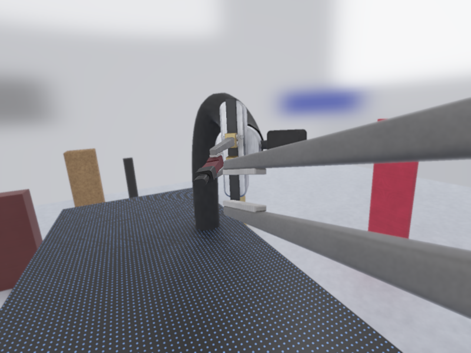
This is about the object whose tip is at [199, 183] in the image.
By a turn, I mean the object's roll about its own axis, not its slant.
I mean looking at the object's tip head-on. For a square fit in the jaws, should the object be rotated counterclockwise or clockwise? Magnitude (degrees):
clockwise, 9°
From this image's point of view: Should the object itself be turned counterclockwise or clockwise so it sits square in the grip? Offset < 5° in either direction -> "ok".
clockwise
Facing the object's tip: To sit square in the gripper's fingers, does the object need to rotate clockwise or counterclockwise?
clockwise
